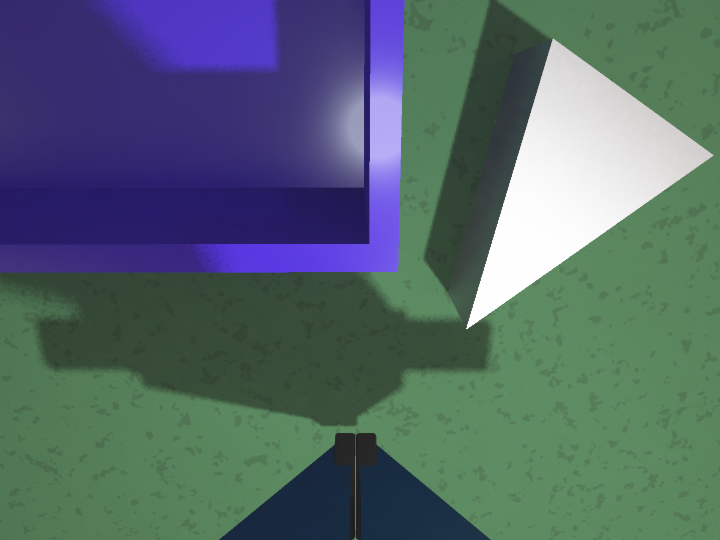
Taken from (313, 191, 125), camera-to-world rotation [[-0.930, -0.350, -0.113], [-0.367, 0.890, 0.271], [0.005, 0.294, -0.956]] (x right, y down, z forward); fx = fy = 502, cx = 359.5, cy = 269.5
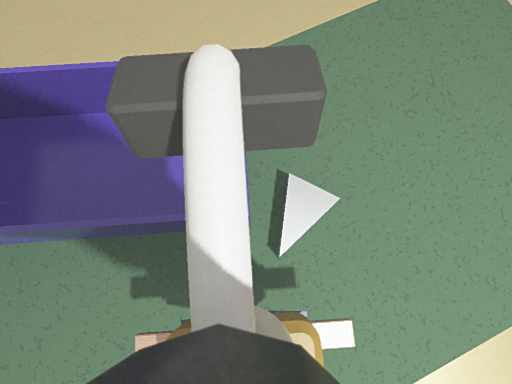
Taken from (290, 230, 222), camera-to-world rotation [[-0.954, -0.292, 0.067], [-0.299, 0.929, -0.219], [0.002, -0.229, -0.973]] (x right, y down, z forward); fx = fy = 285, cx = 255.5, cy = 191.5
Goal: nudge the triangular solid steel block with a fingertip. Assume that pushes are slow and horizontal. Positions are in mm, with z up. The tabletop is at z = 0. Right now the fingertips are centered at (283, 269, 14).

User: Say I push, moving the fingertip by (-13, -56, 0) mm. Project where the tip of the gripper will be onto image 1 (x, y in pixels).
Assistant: (493, 281)

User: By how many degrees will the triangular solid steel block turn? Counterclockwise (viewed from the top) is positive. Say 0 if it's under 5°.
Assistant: 0

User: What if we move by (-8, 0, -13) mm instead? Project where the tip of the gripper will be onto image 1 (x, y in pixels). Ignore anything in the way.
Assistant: (383, 432)

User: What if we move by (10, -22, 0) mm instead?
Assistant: (350, 371)

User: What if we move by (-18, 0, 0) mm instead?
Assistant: (420, 474)

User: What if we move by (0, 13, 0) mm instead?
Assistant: (338, 491)
